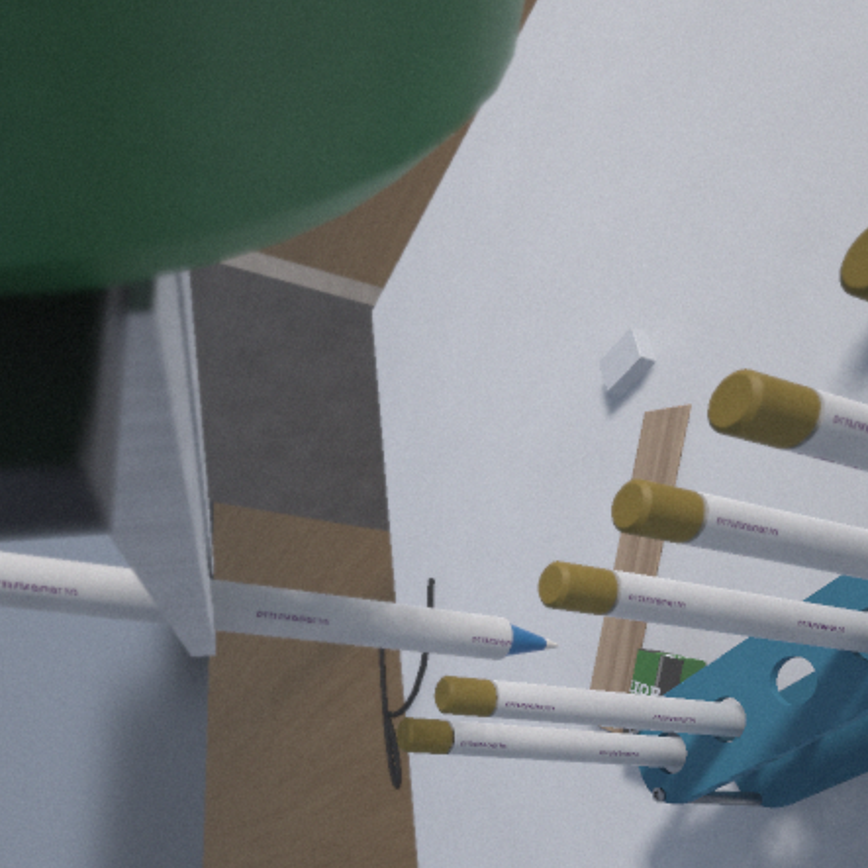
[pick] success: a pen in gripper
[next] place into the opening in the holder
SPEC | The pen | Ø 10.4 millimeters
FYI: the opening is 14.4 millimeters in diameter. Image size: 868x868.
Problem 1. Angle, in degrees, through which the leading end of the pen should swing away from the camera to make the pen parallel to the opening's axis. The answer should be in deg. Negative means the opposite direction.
0
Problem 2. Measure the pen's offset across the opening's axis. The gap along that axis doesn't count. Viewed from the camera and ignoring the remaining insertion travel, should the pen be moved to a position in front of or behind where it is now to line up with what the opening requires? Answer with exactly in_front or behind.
behind
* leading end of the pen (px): (556, 645)
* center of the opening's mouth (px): (792, 680)
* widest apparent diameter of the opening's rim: 50 px
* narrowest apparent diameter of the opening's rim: 47 px
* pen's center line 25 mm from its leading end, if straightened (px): (468, 634)
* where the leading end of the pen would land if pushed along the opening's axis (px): (800, 675)
